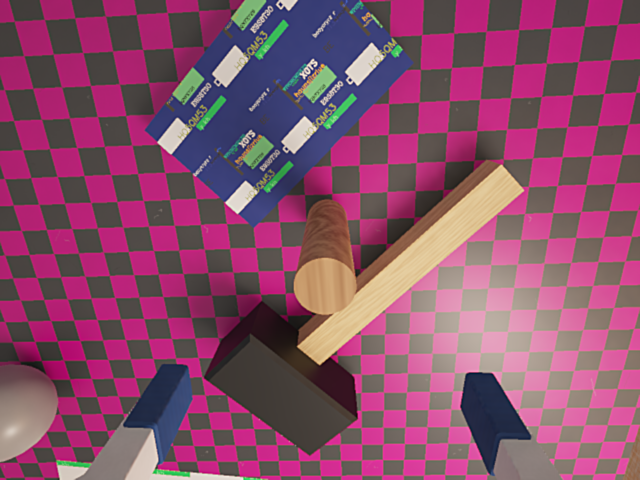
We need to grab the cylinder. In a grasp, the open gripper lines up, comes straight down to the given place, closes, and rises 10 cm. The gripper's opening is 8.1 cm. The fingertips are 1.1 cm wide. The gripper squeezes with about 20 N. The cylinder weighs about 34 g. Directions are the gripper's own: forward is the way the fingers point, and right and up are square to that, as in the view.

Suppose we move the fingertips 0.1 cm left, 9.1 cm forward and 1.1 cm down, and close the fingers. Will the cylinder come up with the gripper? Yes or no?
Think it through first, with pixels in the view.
Open fingertips: [251, 282] and [402, 285]
Their height above the table: 6.4 cm
Way in: clear.
The fingers overlap it by 3.9 cm from their tips.
They meet a corner or a slope.
That's too steep for friction to hold.
Answer: No

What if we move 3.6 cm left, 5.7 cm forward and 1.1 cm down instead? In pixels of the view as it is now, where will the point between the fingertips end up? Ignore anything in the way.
[247, 315]

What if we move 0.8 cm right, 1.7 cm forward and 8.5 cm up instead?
[361, 80]

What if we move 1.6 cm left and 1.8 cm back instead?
[260, 435]

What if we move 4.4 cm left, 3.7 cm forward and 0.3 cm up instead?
[215, 310]
